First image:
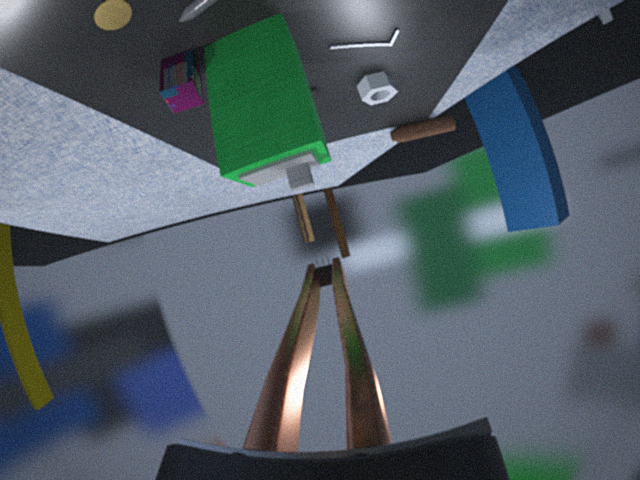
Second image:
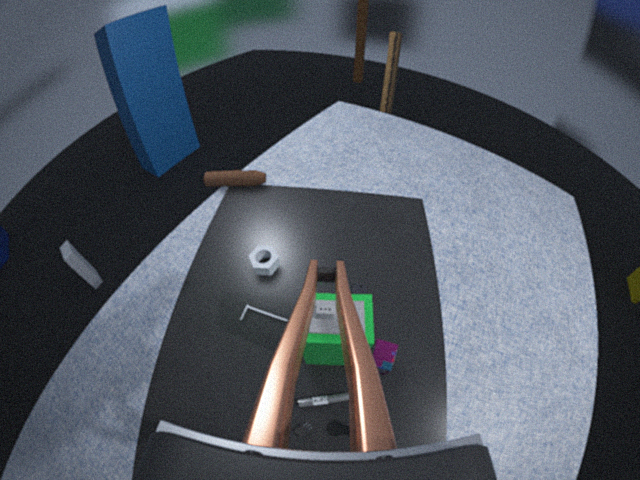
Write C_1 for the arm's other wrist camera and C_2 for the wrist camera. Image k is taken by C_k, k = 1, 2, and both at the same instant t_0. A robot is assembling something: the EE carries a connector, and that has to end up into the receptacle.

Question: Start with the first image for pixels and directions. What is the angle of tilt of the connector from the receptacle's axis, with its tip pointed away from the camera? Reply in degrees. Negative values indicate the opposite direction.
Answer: 0

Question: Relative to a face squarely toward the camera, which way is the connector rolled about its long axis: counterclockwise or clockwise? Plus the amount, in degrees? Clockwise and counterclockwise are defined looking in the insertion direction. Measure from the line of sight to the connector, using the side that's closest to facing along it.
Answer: Hard to tell from this view: somewhere between 14° clockwise and 22° counterclockwise. I'd look again from closer, or from another side.

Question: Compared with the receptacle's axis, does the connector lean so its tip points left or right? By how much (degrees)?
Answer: 0°
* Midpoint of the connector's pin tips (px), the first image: [321, 256]
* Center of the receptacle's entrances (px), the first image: [302, 187]
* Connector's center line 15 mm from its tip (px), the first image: [327, 279]
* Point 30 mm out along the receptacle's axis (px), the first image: [315, 233]
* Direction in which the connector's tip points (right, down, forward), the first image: [-0.26, -0.97, 0.02]
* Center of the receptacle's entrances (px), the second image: [325, 309]
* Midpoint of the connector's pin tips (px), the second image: [326, 284]
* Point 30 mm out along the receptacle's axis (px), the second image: [325, 293]
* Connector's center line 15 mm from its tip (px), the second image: [326, 272]
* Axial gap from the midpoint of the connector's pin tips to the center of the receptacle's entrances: 44.4 mm
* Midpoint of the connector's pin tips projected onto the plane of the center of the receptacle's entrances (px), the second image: [325, 309]
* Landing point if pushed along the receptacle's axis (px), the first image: [302, 187]
